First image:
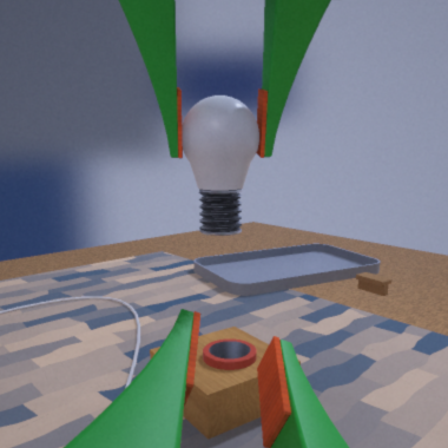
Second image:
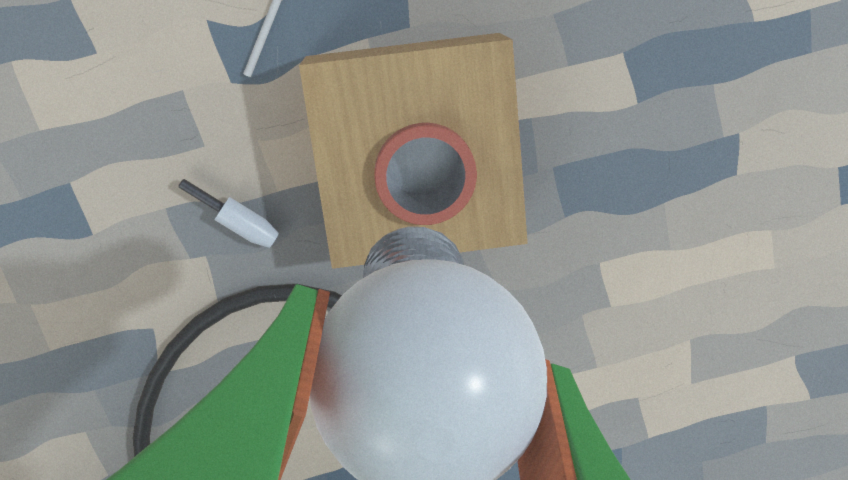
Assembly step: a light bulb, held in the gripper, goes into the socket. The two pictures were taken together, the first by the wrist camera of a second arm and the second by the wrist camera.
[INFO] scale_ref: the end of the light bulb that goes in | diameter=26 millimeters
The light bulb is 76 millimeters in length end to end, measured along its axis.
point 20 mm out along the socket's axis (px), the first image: [229, 321]
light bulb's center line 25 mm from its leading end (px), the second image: [418, 313]
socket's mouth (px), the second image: [425, 176]
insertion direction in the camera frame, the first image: [0.00, 0.96, 0.27]

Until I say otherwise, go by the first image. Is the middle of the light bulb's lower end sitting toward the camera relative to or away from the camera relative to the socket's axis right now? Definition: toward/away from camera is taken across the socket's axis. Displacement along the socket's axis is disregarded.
toward

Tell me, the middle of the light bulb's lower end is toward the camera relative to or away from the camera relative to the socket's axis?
toward
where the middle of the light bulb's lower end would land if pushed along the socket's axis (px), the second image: [402, 189]

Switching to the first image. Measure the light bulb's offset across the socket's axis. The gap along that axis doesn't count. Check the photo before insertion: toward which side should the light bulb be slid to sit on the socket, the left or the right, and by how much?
The right, 5.3 mm
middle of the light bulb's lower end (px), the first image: [220, 232]
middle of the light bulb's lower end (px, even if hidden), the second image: [413, 272]
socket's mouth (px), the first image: [229, 349]
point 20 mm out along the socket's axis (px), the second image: [429, 192]
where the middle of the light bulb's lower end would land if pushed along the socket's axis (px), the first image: [221, 354]
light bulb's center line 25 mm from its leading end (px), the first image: [220, 189]
